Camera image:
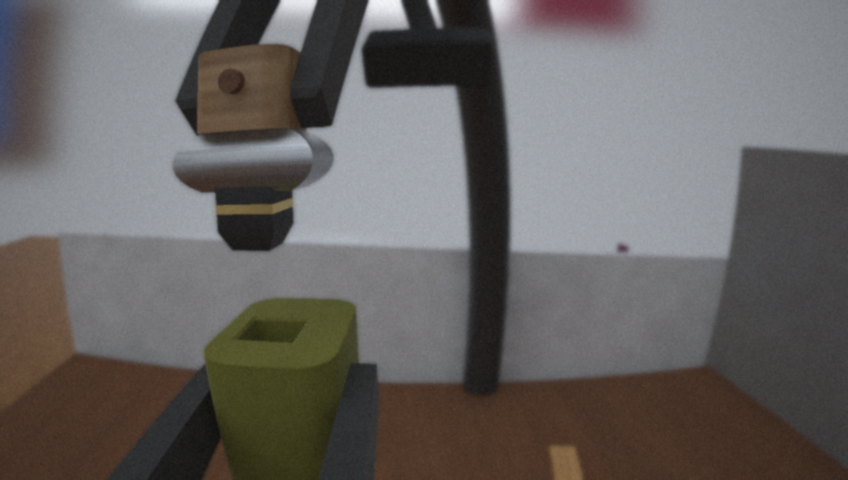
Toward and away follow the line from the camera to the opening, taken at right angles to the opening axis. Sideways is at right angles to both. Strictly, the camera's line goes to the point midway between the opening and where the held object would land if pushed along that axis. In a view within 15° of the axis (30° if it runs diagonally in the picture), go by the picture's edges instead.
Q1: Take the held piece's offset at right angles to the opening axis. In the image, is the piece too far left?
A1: Yes
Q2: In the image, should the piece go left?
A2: No
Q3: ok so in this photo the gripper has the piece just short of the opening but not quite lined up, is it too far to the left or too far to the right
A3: too far to the left
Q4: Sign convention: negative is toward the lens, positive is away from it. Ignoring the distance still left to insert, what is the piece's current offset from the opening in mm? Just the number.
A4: -1.9
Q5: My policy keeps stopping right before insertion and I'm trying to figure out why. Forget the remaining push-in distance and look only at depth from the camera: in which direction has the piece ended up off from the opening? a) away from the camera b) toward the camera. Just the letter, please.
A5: b
